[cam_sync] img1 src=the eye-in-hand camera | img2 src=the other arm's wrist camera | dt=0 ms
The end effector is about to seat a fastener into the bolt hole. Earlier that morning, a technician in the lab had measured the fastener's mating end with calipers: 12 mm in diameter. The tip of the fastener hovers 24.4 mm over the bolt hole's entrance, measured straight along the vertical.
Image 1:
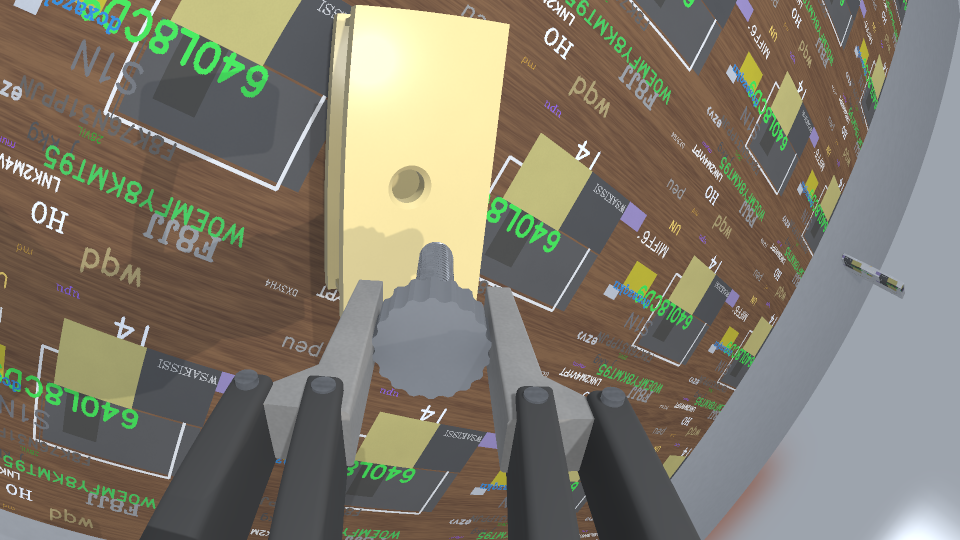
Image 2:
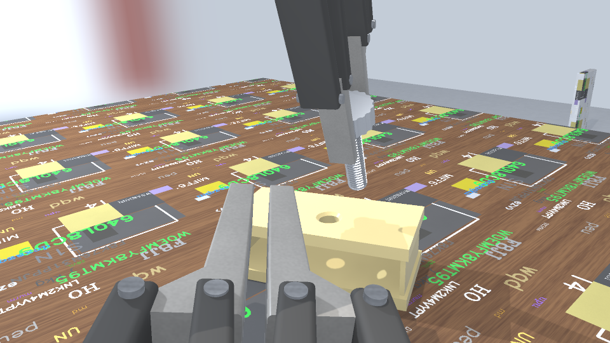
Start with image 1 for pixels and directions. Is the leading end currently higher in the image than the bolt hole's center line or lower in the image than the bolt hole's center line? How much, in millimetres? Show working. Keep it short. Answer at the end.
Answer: Leading end at [436, 257], bolt hole at [410, 187]
Gap along the axis ≈ 24.4 mm
Pushed straight in, it lands at [412, 233]
Its miss has a component of 45.9 px down in the image
Scale that way ≈ 2.48 px/mm
Offset = 45.9 / 2.48 = 18.5 mm
Answer: lower, 18.5 mm
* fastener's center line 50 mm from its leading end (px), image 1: [432, 331]
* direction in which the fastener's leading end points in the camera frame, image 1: [-0.06, -0.40, 0.91]
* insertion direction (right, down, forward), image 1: [-0.45, -0.40, 0.80]
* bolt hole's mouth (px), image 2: [329, 217]
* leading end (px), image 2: [357, 184]
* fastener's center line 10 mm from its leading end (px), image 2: [356, 172]
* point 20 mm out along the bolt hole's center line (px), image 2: [328, 188]
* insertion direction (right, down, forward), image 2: [0.04, 0.94, 0.35]
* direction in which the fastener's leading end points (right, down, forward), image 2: [0.18, 0.72, 0.67]
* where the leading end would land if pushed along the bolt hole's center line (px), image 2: [357, 219]
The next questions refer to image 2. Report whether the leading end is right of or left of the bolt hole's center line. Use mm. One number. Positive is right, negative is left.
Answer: 18.2
